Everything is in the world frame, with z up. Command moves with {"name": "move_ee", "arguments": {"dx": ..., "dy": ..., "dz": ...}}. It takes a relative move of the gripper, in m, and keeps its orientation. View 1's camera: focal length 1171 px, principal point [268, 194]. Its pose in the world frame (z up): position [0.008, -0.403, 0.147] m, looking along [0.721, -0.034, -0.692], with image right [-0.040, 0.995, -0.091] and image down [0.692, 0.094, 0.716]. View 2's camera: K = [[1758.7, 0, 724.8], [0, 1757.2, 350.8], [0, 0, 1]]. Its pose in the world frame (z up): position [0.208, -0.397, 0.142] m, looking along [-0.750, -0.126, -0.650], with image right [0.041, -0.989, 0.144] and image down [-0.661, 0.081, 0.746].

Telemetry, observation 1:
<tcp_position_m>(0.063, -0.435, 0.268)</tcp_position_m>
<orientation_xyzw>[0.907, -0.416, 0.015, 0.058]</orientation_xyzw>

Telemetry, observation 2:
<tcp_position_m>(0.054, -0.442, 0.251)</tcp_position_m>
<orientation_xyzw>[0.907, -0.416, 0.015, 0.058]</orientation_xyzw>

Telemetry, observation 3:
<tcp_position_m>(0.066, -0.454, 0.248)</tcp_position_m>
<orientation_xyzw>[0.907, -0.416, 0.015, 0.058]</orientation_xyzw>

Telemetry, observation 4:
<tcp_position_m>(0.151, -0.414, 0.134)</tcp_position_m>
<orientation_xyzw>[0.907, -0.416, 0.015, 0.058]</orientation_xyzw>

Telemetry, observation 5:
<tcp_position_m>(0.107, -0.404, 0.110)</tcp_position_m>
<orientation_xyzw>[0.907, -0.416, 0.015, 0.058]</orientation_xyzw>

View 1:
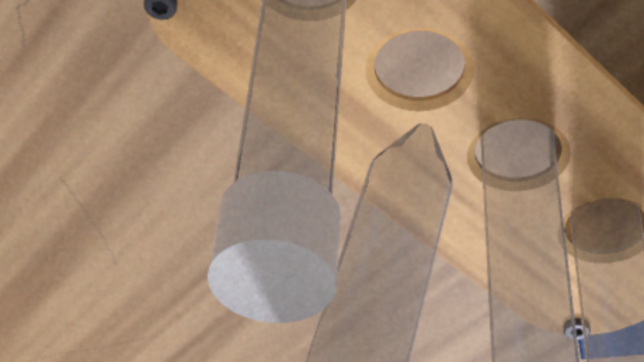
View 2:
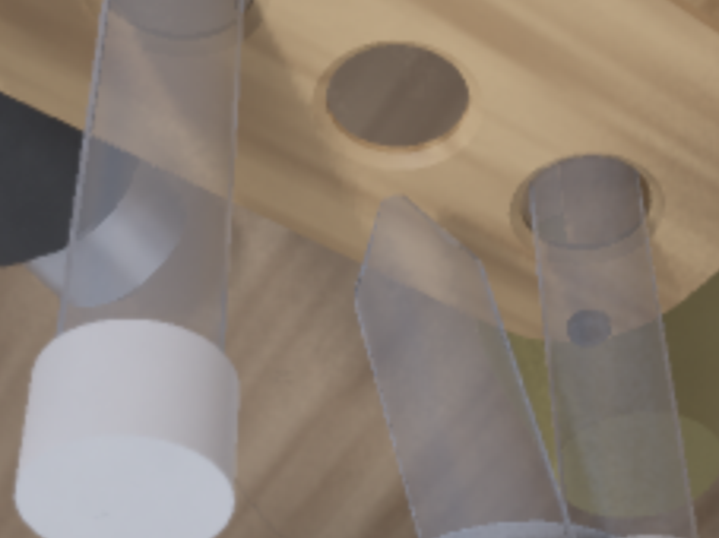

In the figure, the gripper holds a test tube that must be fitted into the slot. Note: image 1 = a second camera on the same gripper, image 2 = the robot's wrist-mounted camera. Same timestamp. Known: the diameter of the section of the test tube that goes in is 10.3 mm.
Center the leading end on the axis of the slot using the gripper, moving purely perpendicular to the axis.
{"name": "move_ee", "arguments": {"dx": 0.000, "dy": -0.001, "dz": 0.000}}
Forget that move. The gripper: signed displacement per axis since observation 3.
(0.041, 0.050, -0.138)
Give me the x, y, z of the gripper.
(0.107, -0.404, 0.110)
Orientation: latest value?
[0.907, -0.416, 0.015, 0.058]
